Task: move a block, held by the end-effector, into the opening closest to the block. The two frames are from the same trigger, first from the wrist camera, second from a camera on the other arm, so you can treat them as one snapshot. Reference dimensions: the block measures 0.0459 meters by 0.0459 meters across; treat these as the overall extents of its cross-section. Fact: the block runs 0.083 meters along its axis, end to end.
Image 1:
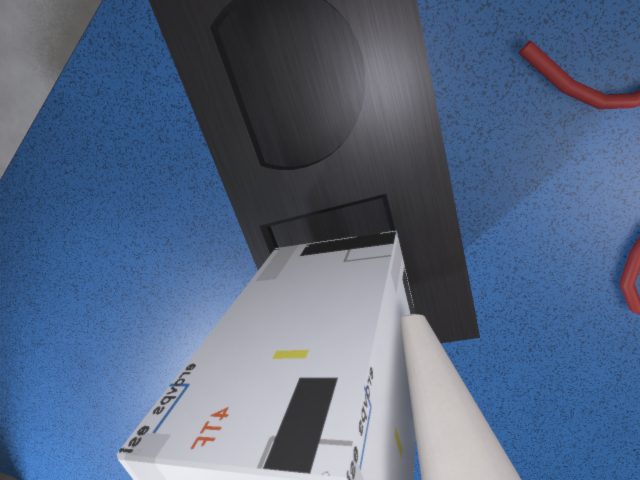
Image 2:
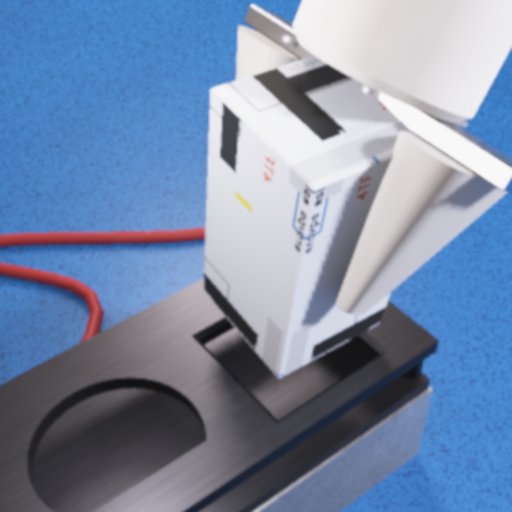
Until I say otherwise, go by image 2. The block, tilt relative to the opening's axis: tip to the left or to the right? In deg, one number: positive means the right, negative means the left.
-7
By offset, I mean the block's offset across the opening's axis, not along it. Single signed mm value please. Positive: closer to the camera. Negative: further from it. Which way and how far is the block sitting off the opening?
-6.1
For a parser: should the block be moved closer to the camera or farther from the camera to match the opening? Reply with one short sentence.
It should be moved closer to the camera.
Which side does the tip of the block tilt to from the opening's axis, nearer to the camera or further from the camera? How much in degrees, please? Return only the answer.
Further, 4°
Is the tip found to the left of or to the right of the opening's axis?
Right
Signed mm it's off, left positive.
-1.2 mm
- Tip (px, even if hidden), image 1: (348, 292)
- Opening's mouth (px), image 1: (338, 268)
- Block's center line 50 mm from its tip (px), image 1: (311, 401)
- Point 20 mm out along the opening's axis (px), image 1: (332, 294)
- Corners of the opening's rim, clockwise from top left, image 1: (265, 228), (382, 199), (410, 307), (302, 326)
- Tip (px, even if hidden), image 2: (291, 307)
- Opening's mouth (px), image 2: (288, 343)
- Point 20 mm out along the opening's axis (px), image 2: (288, 304)
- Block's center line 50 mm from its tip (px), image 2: (311, 202)
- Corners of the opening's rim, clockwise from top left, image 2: (198, 336), (298, 280), (380, 350), (277, 416)
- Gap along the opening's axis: 12.2 mm
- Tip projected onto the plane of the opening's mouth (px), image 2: (291, 331)
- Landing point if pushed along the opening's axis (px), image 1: (351, 276)
